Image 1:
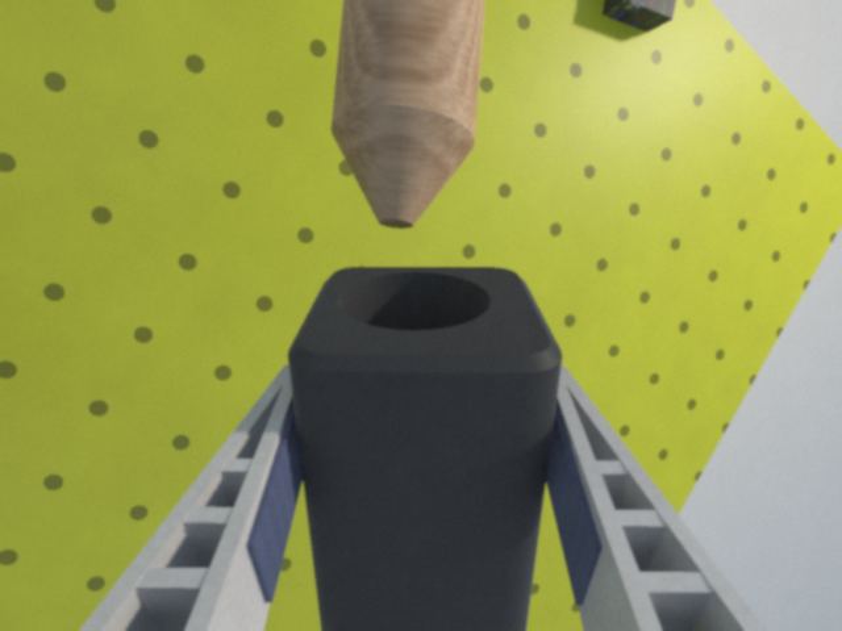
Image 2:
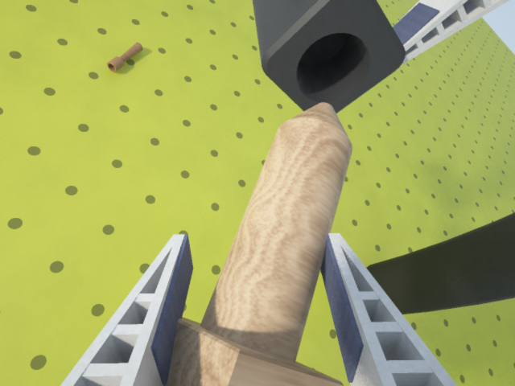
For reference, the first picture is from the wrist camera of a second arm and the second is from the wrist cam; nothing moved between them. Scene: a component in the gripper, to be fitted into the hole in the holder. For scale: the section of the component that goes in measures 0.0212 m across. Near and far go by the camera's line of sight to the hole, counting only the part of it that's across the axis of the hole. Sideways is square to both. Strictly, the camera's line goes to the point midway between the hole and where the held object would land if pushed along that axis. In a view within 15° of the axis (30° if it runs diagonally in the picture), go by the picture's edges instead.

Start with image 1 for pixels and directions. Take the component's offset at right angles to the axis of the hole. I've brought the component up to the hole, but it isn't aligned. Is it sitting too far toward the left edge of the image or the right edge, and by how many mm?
The left edge, 2.6 mm

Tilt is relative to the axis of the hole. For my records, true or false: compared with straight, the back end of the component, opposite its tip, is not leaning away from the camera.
False

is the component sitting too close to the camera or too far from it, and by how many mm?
too far from the camera, 7.0 mm

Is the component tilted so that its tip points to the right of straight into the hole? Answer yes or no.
no

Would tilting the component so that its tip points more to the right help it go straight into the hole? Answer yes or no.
yes
